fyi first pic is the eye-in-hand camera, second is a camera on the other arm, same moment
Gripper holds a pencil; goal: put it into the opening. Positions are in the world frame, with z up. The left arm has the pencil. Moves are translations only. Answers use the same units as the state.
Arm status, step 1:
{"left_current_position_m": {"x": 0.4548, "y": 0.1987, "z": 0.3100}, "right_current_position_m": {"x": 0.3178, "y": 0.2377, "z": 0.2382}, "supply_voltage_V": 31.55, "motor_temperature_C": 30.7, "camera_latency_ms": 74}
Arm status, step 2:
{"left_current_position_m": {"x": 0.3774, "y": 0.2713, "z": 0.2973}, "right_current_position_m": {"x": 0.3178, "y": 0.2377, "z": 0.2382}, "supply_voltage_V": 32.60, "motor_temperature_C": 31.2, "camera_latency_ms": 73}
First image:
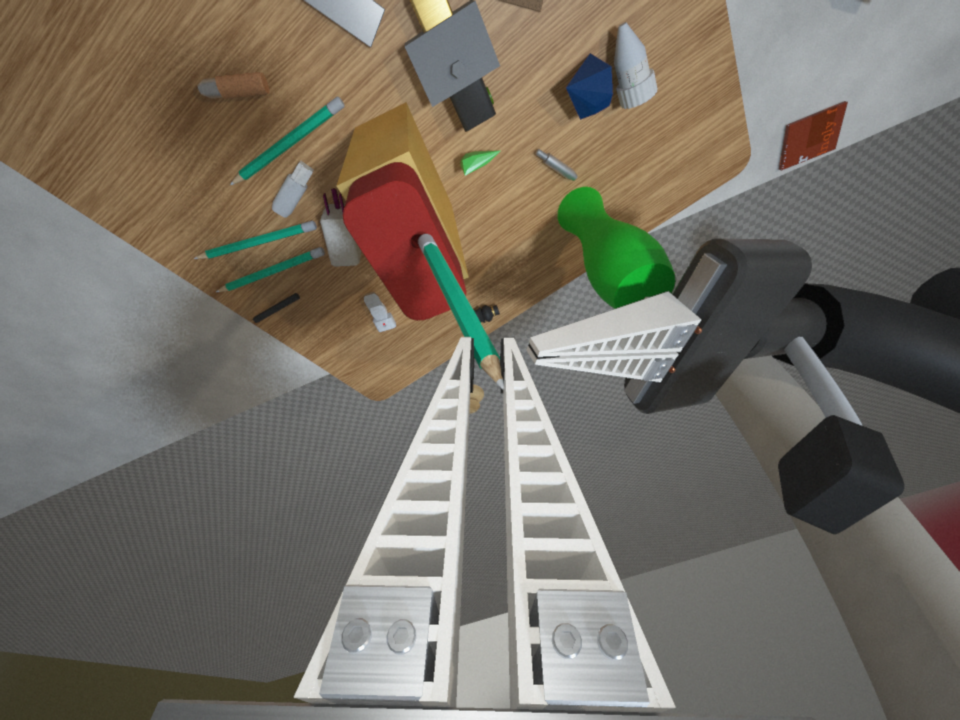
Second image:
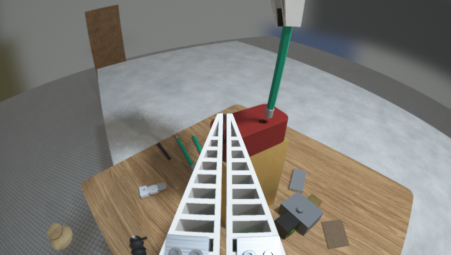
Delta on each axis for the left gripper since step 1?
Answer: {"x": -0.0774, "y": 0.0726, "z": -0.0127}
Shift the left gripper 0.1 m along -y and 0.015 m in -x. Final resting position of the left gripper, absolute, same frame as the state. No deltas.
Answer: {"x": 0.3624, "y": 0.1713, "z": 0.2973}
